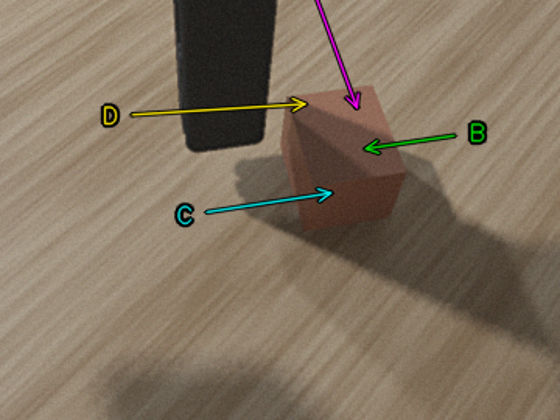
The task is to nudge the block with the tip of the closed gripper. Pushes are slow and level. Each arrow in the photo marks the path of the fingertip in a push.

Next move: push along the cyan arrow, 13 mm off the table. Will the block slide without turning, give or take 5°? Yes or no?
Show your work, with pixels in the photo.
The push goes from [206, 212] to [330, 193].
In the photo, it goes mostly right.
The center of mass is at [338, 157]. Projected to the push's height, it's at [339, 151].
The push's line passes below the center of mass.
Pushing right, below the center of mass, turns it counterclockwise.
Answer: No
